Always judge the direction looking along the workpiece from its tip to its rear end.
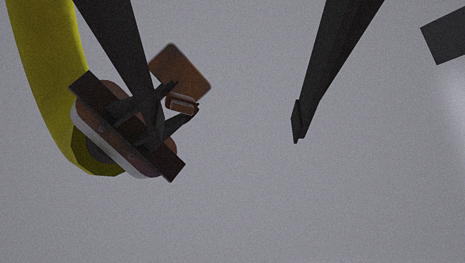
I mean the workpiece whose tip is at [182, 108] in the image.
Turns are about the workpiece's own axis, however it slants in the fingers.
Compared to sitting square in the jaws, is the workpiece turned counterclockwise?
Yes
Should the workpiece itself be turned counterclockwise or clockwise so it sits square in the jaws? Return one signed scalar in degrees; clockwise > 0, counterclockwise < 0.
+31
